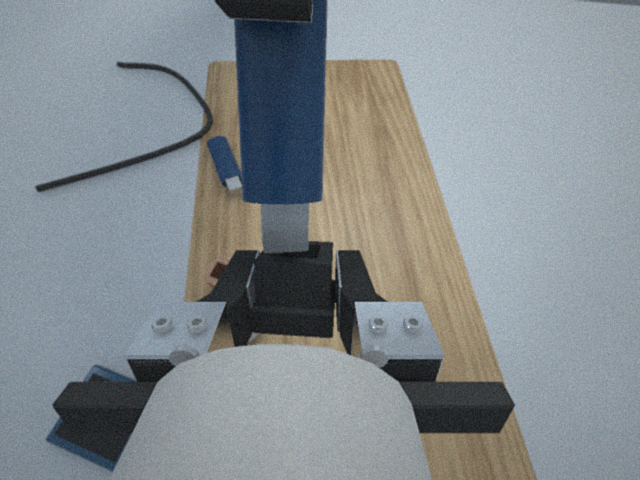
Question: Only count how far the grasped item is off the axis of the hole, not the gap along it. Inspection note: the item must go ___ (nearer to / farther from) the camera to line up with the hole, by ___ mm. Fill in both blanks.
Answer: Farther from, 8.1 mm

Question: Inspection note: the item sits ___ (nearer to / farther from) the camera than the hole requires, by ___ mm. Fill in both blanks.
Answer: Nearer to, 8.1 mm

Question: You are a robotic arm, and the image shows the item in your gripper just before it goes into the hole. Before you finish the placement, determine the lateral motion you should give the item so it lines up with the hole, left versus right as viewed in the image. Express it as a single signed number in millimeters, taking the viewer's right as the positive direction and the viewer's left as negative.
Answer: +4.3 mm
